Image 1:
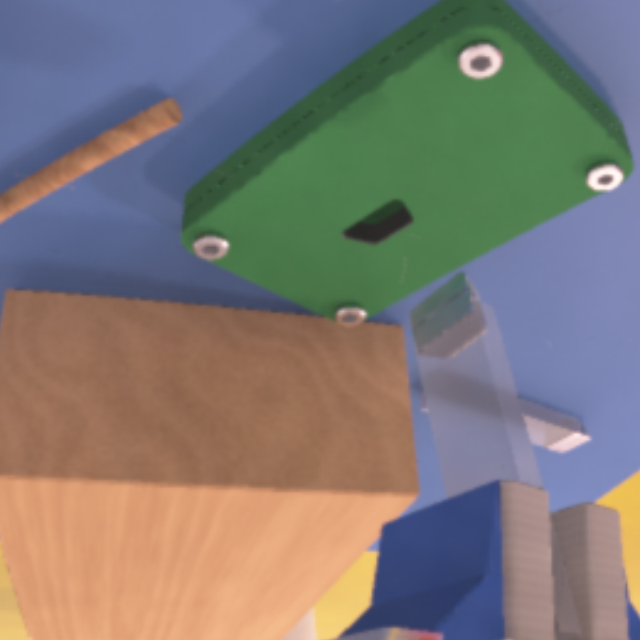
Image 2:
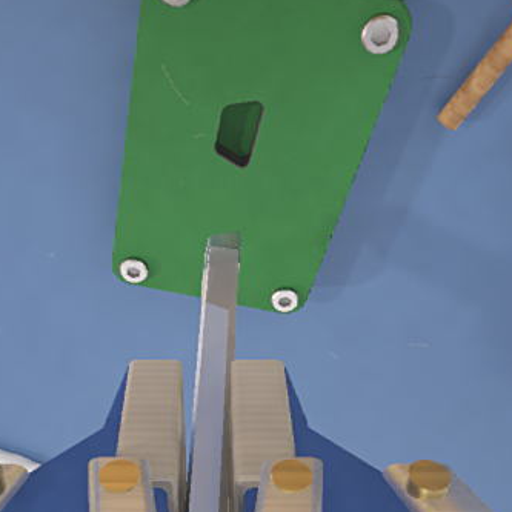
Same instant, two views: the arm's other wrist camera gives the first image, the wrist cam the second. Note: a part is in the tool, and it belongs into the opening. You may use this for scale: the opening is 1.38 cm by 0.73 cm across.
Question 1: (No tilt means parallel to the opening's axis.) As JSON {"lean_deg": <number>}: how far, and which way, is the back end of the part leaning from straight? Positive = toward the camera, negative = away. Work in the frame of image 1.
{"lean_deg": 6.2}
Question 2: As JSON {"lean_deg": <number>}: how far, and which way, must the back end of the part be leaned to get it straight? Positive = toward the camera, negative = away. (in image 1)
{"lean_deg": -6.2}
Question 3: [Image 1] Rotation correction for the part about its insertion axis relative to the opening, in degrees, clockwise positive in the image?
+4.6
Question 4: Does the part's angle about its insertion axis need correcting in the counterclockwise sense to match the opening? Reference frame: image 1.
No.
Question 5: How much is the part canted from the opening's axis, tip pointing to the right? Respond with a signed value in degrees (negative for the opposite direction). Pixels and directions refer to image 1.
-4.9
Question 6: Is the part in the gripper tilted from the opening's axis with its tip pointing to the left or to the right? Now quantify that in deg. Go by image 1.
Left, 4.9 degrees
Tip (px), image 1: (446, 298)
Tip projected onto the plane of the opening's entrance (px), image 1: (433, 190)
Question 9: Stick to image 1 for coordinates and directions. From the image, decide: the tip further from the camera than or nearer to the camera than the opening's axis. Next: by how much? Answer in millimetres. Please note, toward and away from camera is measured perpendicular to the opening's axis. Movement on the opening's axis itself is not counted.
Nearer, 8.2 mm
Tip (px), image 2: (221, 253)
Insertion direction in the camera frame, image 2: [0.06, -0.71, 0.70]
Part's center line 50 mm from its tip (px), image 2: (205, 499)
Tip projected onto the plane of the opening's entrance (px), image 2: (226, 190)
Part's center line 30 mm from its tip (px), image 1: (486, 460)
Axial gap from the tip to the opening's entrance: 22.6 mm
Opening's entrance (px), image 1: (381, 225)
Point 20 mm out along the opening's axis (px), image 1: (388, 318)
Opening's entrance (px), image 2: (237, 133)
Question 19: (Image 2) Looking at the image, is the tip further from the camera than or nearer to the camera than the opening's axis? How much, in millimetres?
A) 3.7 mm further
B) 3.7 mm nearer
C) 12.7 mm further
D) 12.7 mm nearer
C
